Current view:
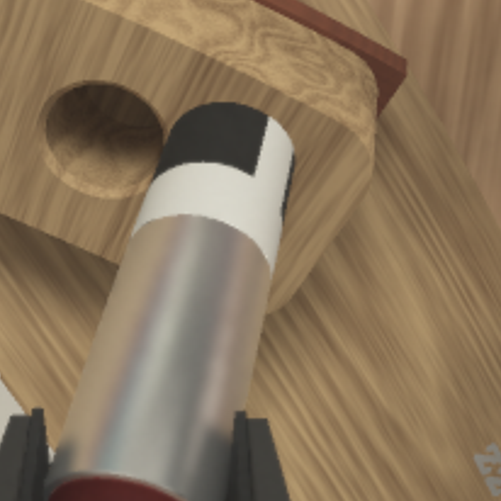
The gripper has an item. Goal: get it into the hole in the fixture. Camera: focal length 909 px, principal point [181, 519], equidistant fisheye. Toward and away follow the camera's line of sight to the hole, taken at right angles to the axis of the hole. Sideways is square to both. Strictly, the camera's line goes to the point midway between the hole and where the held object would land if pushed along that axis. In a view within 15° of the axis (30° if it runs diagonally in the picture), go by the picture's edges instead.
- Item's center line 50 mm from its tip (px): [163, 389]
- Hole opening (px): [102, 141]
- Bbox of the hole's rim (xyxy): [43, 87, 162, 191]
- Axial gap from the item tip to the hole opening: 11 mm
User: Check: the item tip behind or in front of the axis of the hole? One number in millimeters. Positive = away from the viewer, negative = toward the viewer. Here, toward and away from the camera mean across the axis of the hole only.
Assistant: -15
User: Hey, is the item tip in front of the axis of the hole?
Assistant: Yes
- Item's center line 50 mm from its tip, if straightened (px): [166, 358]
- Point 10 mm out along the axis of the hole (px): [86, 169]
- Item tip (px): [231, 153]
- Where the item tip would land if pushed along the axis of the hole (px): [241, 122]
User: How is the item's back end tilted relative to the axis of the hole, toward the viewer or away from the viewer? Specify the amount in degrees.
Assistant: Away, 6°
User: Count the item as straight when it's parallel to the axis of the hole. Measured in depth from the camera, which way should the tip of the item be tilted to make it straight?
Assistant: Away from the camera
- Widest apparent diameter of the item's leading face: 130 px
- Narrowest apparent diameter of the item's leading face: 99 px
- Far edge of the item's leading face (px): [208, 196]
